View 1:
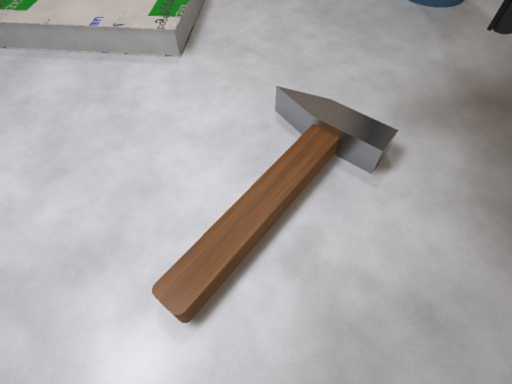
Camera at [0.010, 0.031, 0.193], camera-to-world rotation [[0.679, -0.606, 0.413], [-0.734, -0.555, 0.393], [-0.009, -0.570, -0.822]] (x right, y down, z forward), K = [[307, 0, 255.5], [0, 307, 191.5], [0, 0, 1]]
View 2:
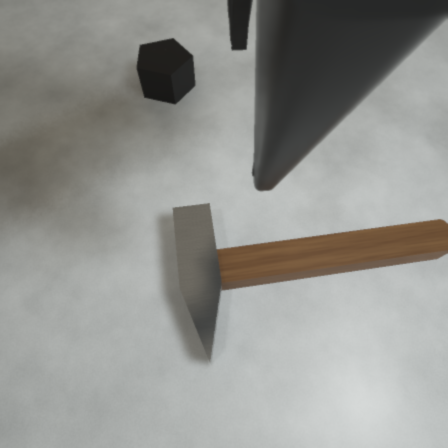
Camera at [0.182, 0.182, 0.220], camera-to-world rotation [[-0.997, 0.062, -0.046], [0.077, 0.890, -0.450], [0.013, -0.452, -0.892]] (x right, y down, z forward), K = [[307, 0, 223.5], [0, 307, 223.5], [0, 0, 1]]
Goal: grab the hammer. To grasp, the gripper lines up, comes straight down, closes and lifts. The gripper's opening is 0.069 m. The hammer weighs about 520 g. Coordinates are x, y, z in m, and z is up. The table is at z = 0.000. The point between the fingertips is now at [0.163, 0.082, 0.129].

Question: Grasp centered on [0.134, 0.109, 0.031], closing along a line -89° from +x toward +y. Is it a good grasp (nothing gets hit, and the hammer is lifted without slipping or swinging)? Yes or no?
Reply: No
